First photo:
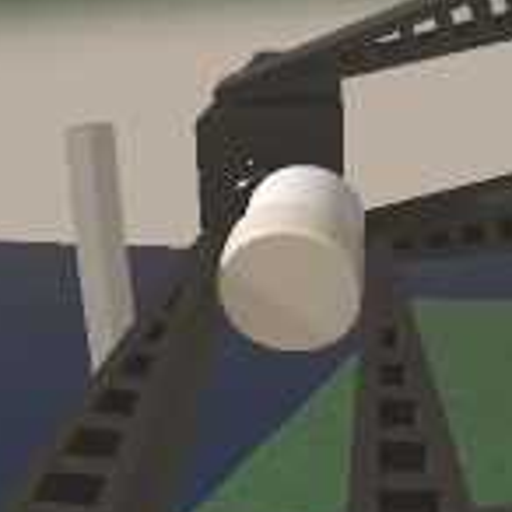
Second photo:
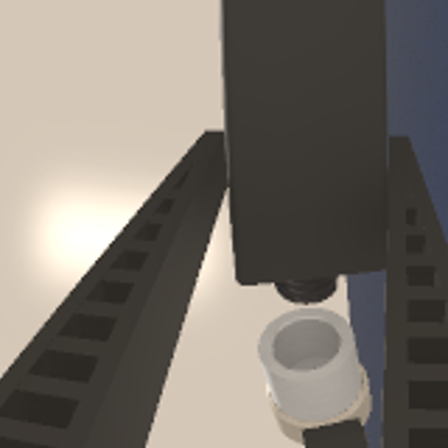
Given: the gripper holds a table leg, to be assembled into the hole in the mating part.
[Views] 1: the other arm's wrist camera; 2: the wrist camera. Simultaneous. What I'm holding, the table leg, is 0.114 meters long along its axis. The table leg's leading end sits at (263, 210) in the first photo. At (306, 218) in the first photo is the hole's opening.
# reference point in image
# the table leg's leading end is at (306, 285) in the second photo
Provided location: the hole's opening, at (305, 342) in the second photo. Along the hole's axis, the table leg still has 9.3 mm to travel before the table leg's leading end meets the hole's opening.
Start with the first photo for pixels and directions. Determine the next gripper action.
Tilt the table leg's tail end 8 degrees nearer to the camera, pivoting on its tip. Move the table leg 0.0090 m to the right and 0.0061 m nearer to the camera. Then push it straight in.
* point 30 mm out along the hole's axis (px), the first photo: (321, 157)
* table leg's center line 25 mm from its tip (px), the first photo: (274, 174)
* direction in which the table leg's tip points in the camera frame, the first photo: [0.03, 0.27, -0.96]
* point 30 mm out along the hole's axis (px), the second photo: (284, 254)
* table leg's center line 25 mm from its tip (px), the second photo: (302, 201)
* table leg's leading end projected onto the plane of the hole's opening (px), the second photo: (312, 310)
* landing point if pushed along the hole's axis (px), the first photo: (257, 231)

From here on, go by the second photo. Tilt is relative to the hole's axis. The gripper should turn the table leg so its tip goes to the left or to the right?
So the tip goes to the right.
